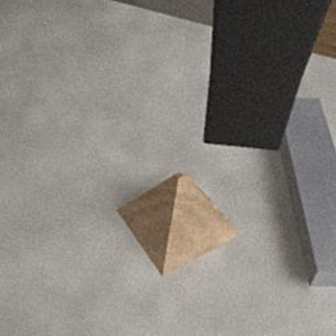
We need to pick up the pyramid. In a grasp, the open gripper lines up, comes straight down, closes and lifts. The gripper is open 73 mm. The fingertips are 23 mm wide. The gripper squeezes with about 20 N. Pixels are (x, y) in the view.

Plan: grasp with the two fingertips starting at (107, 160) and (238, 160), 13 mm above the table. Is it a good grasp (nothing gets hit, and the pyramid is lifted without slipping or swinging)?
No
